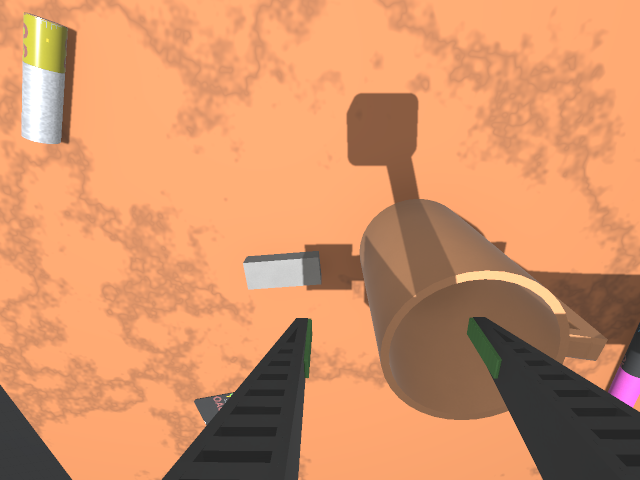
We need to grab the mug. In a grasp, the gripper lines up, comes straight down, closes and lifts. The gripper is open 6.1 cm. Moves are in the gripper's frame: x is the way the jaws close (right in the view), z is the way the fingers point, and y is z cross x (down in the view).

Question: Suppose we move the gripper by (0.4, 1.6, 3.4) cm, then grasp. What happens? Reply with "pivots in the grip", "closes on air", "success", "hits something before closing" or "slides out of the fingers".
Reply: success
